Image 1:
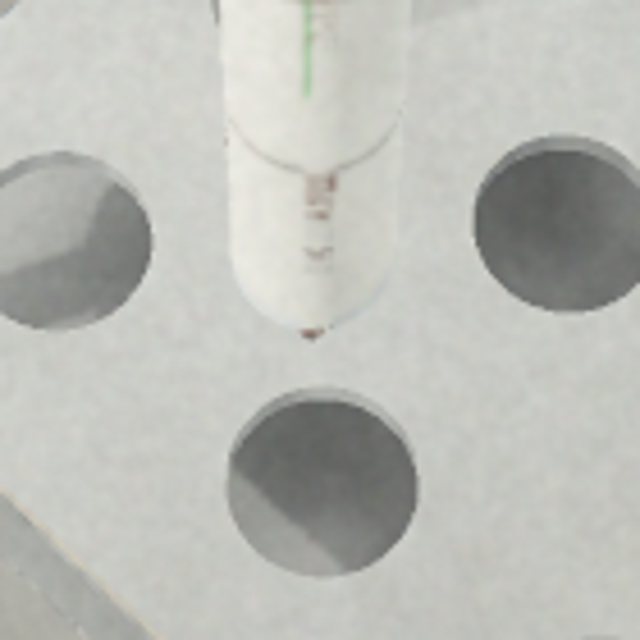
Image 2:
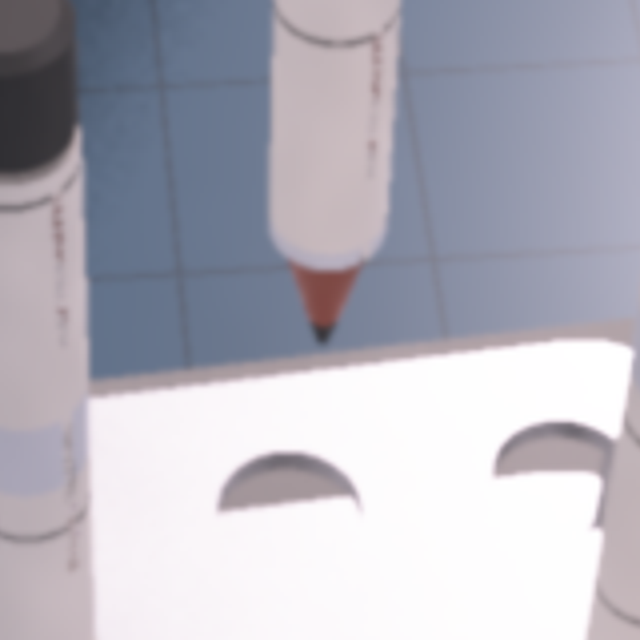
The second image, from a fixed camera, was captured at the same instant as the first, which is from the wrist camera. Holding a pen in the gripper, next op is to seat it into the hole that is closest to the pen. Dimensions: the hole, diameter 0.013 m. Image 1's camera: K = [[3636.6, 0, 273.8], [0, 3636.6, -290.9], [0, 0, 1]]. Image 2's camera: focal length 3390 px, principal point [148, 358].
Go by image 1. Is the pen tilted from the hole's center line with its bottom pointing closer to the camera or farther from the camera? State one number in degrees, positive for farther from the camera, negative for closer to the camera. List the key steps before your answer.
If it were straight, the pen would be seen about 18° from end-on
It's seen about 18° from end-on
Its upper end leans 18 - 18 = 0°
Answer: 0
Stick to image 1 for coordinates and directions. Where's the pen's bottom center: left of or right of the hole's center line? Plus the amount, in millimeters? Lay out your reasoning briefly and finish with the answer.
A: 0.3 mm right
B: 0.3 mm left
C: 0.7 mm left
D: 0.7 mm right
Bottom at [311, 332], hole at [322, 480]
Gap along the axis ≈ 24.4 mm
Pushed straight in, it lands at [311, 450]
Its miss has a component of 11.1 px left
Scale that way ≈ 14.97 px/mm
Offset = 11.1 / 14.97 = 0.7 mm
Answer: C
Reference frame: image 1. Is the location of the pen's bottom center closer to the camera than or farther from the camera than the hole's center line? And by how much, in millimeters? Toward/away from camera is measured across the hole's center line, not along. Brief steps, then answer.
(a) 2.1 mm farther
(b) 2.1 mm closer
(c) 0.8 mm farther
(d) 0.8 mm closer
Image 1: bottom at [311, 332], hole at [322, 480]
Image 2: bottom at [322, 340], hole at [289, 508]
Let g be the gap along the axis, d the offset away from image 1's camera, and s the offset to the right in image 1
s ≈ -0.7 mm
In image 1 it looks 8.8 mm out along the axis: 0.28 g + 0.96 d + 0.01 s = 8.8
In image 2 it looks 13.9 mm out along the axis: 0.59 g - 0.47 d - 0.65 s = 13.9
Solving: g = 24.4 mm, d = 2.1 mm
Answer: a
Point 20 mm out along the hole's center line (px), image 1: [323, 388]
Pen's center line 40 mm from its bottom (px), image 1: [314, 85]
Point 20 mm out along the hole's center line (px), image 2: [295, 367]
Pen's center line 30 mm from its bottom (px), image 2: [333, 90]
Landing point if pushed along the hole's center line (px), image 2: [313, 515]
